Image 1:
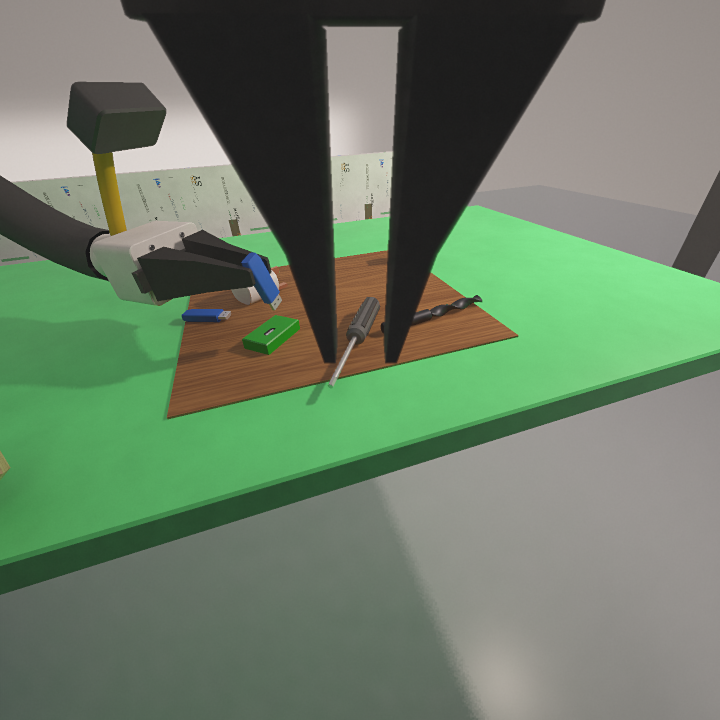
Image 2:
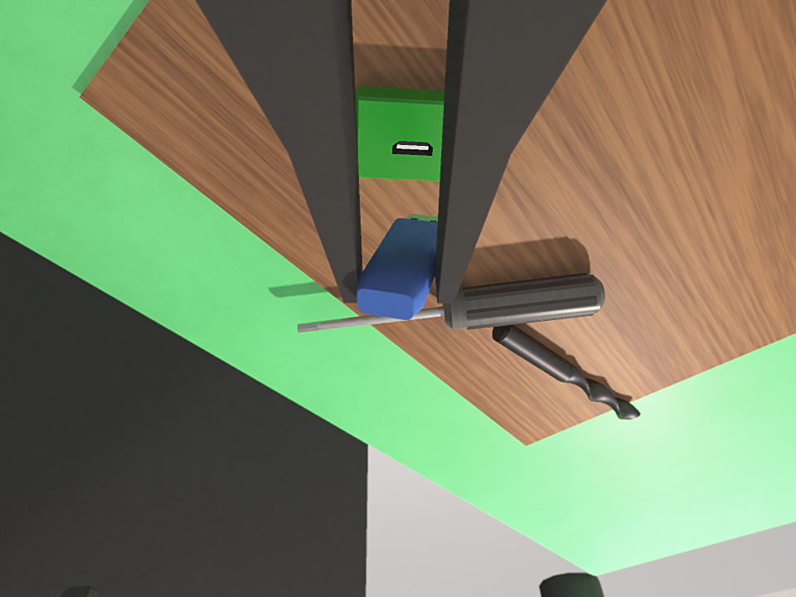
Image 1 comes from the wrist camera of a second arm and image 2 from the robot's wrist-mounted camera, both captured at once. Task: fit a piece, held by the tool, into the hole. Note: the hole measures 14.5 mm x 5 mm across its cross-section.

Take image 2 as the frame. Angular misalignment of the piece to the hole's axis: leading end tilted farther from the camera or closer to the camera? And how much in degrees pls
Farther, 11°

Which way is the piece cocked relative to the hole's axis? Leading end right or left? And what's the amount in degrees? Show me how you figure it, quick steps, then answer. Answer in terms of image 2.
Leading end at (426, 221)
50 mm back along its center line: (385, 303)
If it were straight, that would be at (441, 330)
The difference has a component of 51.4 px left
At about 4.04 px/mm, that's 51.4 / 4.04 = 12.7 mm
Its tail end leans asin(12.7 / 50) = 15° that way, so its leading end points right
So: Right, 15°

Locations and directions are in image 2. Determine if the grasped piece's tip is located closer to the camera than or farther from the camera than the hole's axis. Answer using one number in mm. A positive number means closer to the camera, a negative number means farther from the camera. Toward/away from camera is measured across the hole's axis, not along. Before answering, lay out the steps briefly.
Image 2: leading end at (426, 221), hole at (412, 148)
Image 1: leading end at (276, 305), hole at (269, 331)
Let g be the gap along the axis, d the offset away from image 2's camera, and s the offset to the right in image 2
s ≈ 1.2 mm
In image 2 it looks 23.3 mm out along the axis: 0.42 g + 0.91 d - 0.01 s = 23.3
In image 1 it looks 21.7 mm out along the axis: 0.88 g - 0.25 d + 0.41 s = 21.7
Solving: g = 27.7 mm, d = 12.8 mm
So: -12.8

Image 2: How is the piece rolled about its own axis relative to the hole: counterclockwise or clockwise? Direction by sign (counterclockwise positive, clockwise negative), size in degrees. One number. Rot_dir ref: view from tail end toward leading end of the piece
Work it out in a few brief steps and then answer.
Across its leading end, its midline runs from (405, 218) to (447, 223)
Matched to the hole, that would run from (405, 217) to (447, 225)
So it's rolled about 4° counterclockwise
So: 4
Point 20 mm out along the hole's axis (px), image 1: (265, 312)
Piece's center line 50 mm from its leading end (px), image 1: (248, 258)
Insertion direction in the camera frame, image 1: [0.04, 0.81, 0.58]
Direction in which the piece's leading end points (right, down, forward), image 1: [0.28, 0.65, 0.71]
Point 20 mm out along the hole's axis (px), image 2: (416, 174)
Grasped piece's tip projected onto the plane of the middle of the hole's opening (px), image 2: (420, 180)
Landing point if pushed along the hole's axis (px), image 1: (282, 331)
